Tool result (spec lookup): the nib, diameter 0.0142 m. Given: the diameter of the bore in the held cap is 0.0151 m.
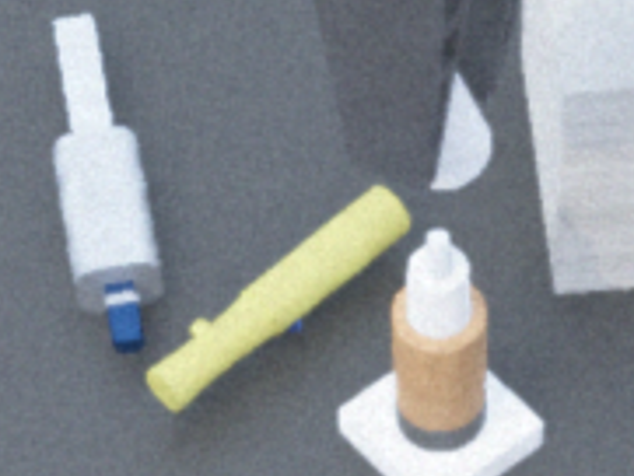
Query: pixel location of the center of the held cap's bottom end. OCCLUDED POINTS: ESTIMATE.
(447, 149)
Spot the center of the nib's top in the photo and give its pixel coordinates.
(437, 238)
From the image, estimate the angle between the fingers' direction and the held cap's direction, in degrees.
23°
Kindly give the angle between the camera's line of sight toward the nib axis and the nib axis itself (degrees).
37°
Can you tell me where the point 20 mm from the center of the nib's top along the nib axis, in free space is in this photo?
(436, 180)
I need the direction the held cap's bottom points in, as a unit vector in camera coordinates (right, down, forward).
[0.26, 0.38, 0.89]
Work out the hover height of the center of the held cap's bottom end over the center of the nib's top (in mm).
31.7 mm
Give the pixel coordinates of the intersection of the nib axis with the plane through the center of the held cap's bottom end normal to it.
(436, 145)
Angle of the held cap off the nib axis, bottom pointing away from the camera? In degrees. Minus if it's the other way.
11
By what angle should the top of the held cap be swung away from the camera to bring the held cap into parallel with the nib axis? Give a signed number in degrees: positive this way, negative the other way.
11
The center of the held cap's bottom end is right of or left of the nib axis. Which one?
Right
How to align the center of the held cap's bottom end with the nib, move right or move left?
Left
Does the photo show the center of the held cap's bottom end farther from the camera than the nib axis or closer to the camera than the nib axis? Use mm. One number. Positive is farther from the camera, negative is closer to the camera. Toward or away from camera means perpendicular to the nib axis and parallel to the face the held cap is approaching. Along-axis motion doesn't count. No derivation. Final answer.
-0.9
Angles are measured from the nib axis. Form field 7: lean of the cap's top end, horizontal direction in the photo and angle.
Left, 15°
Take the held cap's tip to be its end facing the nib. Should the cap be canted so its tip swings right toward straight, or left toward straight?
Left
